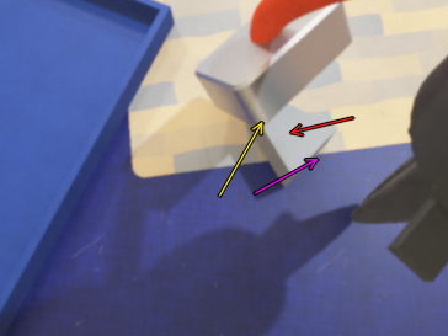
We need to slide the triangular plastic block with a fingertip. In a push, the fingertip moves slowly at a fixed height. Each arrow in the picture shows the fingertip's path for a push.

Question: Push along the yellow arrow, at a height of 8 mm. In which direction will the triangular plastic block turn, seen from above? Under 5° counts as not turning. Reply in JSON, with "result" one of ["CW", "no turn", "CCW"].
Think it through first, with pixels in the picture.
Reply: The push goes from (219, 195) to (261, 123).
In the picture, it goes mostly up.
The center of mass is at (283, 134). Projected to the push's height, it's at (281, 139).
The push's line passes left of the center of mass.
Pushing up, left of the center of mass, turns it clockwise.
Answer: {"result": "CW"}
